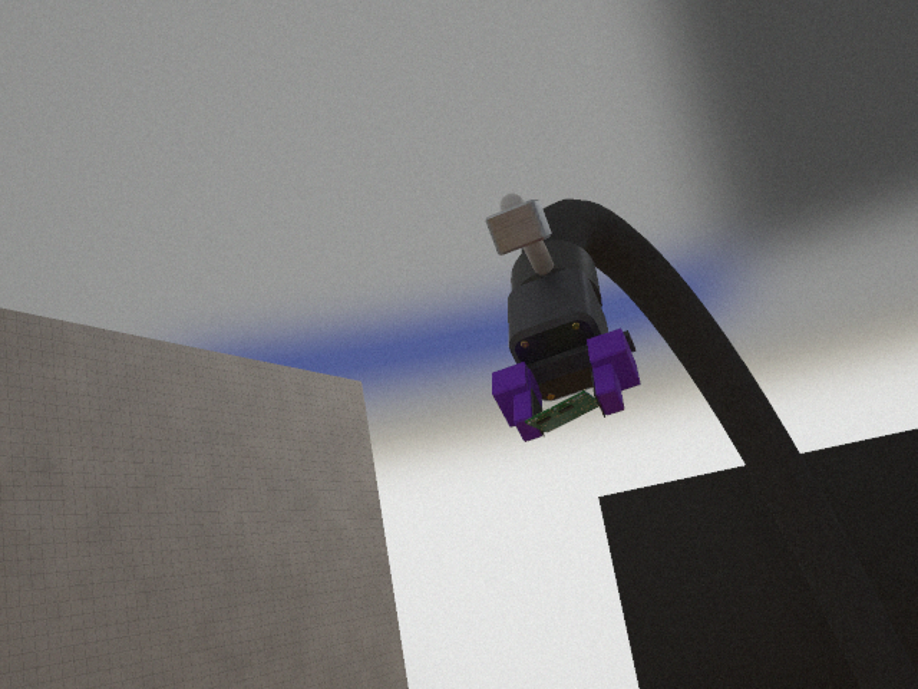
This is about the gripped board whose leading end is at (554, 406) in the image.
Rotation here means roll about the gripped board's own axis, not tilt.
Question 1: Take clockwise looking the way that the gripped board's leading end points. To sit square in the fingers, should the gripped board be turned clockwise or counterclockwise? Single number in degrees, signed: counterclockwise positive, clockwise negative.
9.0

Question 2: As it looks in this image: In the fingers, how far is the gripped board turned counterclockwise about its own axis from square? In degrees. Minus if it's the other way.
9.0

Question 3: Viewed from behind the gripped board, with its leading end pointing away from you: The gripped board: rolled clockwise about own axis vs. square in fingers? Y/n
yes
